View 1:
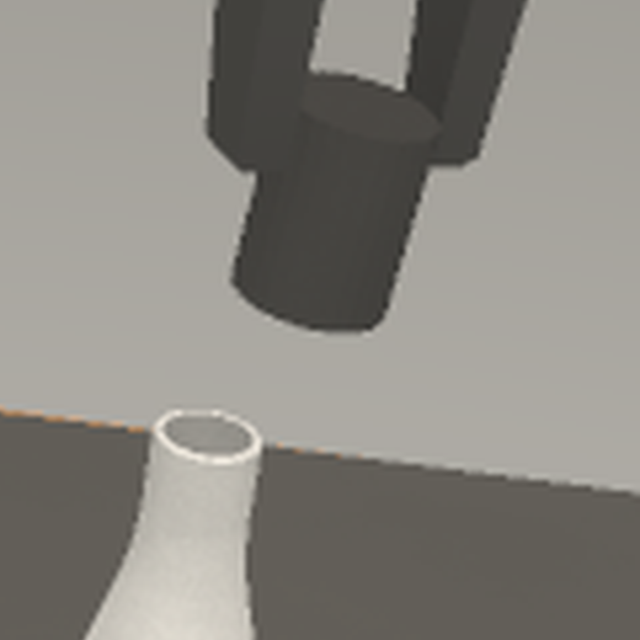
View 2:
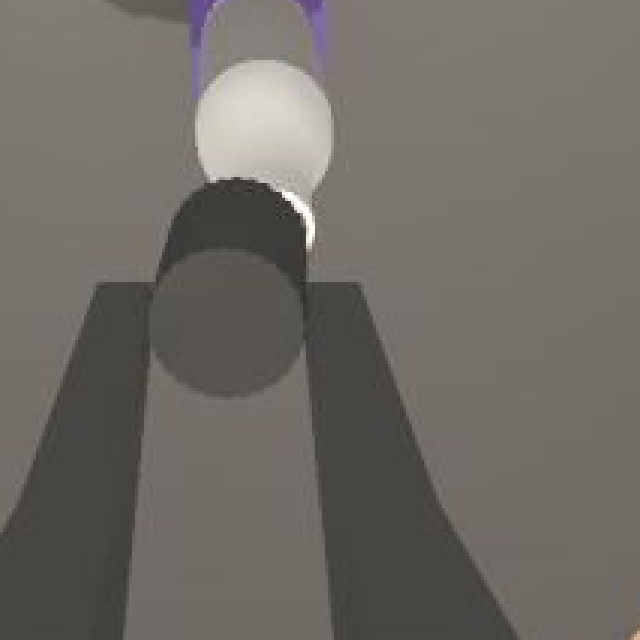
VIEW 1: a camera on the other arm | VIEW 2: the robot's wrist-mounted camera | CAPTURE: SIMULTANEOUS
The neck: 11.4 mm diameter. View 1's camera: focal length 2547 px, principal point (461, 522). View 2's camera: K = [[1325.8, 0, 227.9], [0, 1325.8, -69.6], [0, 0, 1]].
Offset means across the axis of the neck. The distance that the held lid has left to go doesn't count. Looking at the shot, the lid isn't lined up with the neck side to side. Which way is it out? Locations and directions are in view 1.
Right

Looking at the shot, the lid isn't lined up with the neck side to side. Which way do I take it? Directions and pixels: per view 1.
Left

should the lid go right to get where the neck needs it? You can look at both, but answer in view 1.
no

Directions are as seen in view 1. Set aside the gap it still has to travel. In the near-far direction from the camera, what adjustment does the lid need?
Move it farther from the camera.

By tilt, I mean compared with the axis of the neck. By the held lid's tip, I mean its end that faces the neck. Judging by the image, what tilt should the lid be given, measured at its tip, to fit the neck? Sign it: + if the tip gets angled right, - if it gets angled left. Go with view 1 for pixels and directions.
5°

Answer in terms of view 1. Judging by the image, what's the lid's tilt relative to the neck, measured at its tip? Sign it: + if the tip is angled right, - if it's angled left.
-5°

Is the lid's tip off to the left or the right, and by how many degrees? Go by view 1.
The left, 5°
